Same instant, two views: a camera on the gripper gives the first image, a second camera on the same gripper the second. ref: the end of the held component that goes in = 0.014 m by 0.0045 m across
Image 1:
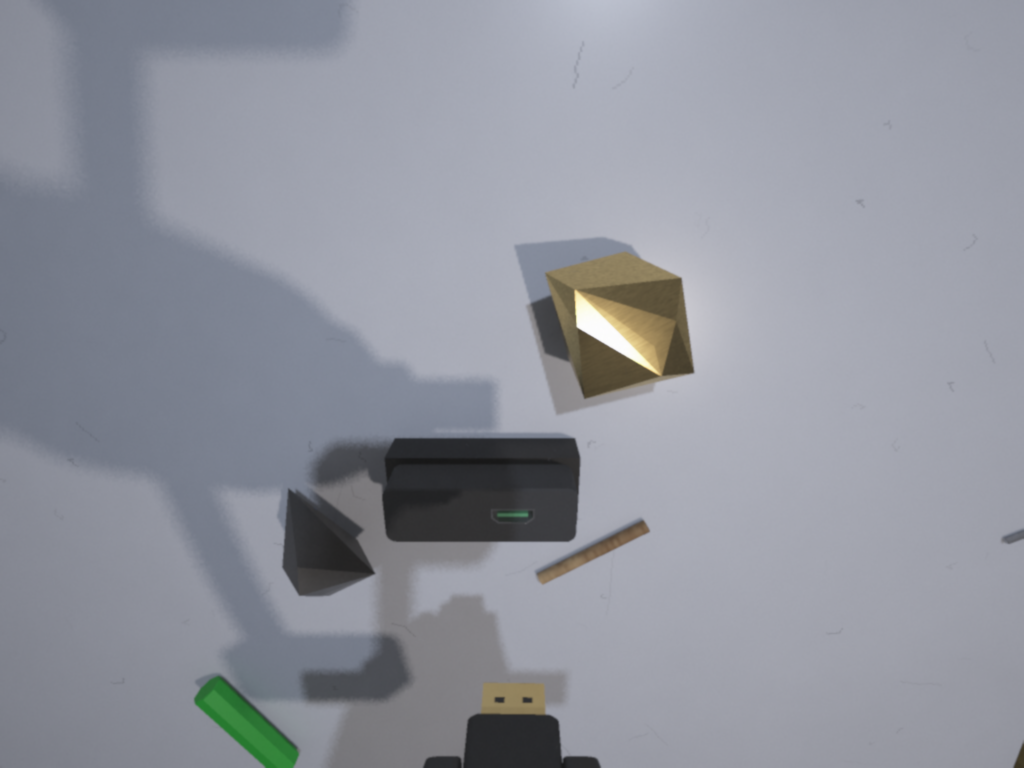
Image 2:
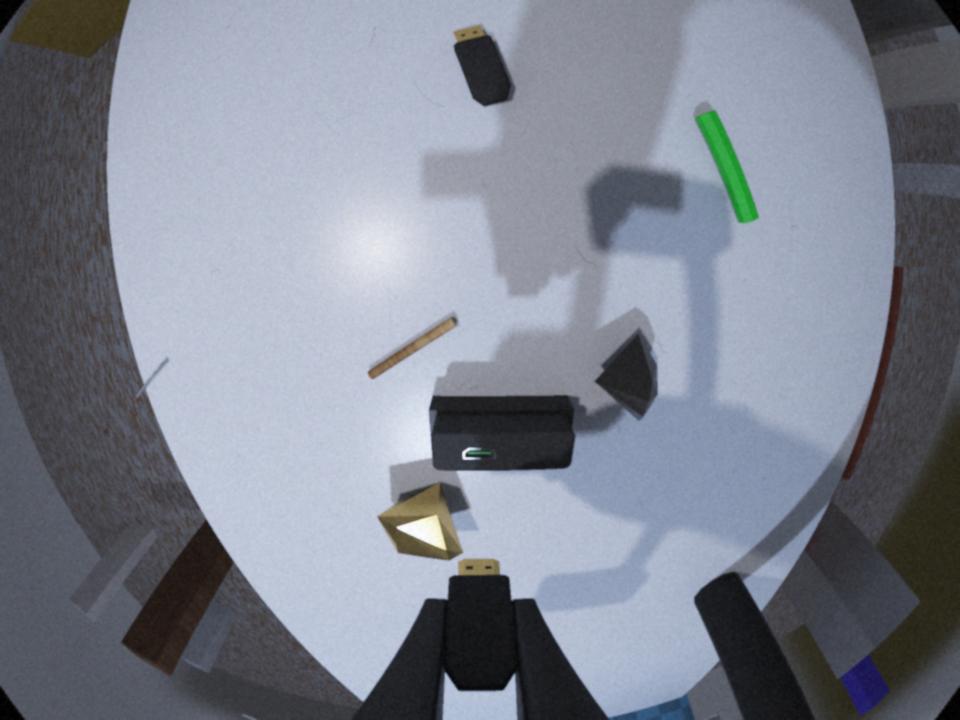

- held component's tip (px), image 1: (513, 689)
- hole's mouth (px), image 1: (512, 516)
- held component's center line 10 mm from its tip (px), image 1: (513, 733)
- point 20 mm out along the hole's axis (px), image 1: (512, 553)
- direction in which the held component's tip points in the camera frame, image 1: [0.01, -0.34, 0.94]
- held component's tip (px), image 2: (478, 561)
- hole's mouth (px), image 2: (479, 453)
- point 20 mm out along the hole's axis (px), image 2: (479, 479)
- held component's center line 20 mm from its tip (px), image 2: (479, 610)
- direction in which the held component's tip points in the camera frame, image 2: [-0.01, -0.34, 0.94]
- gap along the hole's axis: 66.9 mm
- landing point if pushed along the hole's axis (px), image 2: (478, 454)
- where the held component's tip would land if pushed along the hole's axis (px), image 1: (513, 516)
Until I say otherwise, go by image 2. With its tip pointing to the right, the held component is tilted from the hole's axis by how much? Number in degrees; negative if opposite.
-1
